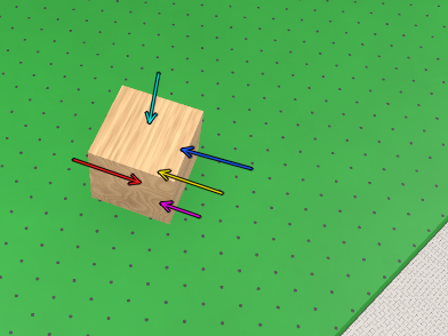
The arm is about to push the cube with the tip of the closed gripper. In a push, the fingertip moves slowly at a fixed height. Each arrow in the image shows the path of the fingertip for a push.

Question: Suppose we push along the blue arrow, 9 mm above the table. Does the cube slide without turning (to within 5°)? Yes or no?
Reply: No
